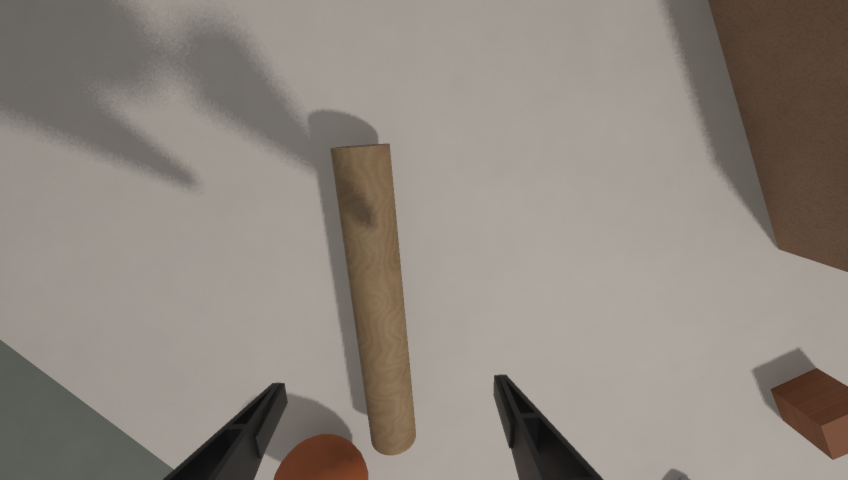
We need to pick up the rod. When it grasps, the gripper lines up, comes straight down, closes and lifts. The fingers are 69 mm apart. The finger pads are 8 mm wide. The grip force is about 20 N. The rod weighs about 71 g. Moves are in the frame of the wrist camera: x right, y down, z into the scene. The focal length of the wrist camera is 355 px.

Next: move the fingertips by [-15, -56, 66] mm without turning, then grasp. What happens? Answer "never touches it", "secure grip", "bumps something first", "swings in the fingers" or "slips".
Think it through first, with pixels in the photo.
Open fingertips: [306, 229] and [439, 225]
Their height above the table: 17 mm
Way in: clear.
The fingers overlap it by 12 mm from their tips.
Width at the pads: 27 mm
Once gripped, the pads press on it about 15° from head-on.
Weight: about 71 g
Center of mass: [379, 310], 50 mm horizontally from the middle of where it's gripped
The pads can hold that.
Answer: secure grip
